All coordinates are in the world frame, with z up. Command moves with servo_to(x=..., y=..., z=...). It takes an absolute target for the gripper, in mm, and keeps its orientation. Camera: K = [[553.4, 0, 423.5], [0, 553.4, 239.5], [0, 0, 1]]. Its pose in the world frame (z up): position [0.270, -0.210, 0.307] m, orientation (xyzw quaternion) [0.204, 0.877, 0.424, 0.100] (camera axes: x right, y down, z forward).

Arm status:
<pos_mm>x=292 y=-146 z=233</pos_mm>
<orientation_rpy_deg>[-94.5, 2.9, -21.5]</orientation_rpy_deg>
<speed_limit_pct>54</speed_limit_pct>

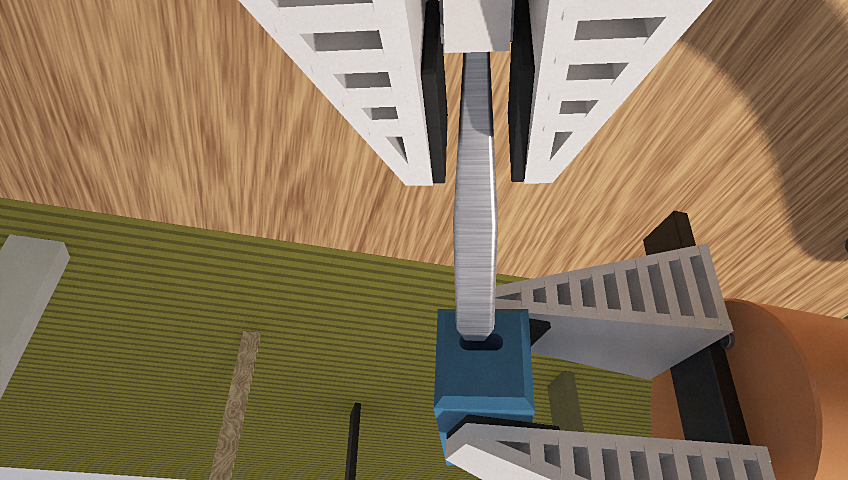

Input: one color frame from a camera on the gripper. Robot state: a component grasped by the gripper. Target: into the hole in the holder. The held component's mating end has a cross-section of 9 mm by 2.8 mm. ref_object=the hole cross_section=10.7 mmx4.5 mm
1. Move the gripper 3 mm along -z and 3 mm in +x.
servo_to(x=295, y=-146, z=230)
